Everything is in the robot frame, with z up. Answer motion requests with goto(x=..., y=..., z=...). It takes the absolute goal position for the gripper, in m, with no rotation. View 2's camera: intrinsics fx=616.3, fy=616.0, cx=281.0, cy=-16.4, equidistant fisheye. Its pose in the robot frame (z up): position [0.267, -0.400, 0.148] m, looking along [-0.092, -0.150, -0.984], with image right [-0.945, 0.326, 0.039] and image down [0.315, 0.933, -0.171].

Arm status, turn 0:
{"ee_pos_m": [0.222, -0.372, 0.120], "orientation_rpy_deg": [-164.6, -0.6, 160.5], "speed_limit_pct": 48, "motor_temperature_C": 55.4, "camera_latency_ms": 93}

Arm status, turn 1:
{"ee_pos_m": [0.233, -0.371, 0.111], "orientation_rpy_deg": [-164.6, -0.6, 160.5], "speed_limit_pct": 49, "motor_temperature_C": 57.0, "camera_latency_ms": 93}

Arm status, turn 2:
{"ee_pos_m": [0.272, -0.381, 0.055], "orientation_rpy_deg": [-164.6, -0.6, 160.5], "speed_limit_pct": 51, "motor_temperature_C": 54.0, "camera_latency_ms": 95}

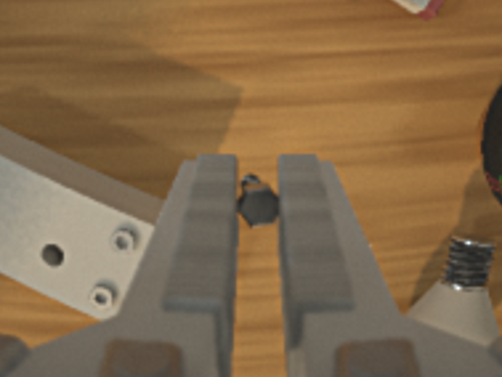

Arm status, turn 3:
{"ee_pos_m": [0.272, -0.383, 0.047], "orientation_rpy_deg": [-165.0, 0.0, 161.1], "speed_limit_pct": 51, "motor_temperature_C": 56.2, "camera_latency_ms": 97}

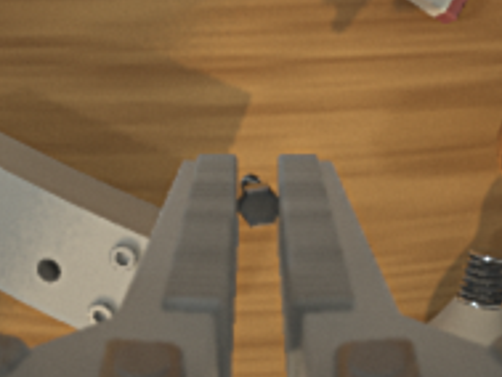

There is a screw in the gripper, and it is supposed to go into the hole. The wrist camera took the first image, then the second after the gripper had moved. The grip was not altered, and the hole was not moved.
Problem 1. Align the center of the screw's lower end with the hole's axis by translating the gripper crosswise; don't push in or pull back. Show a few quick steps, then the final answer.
Now at [0.272, -0.383, 0.047]
Move by [0.044, 0.006, 0.000]
x: 0.272 + 0.044 = 0.316
y: -0.383 + 0.006 = -0.377
z: 0.047 + 0.000 = 0.047
So: goto(x=0.316, y=-0.377, z=0.047)

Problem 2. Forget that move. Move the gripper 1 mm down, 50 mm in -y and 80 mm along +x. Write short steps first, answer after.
Now at [0.272, -0.383, 0.047]
Move by [0.080, -0.050, -0.001]
x: 0.272 + 0.080 = 0.352
y: -0.383 - 0.050 = -0.433
z: 0.047 - 0.001 = 0.046
So: goto(x=0.352, y=-0.433, z=0.046)

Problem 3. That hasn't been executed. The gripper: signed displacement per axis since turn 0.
[0.050, -0.011, -0.073]
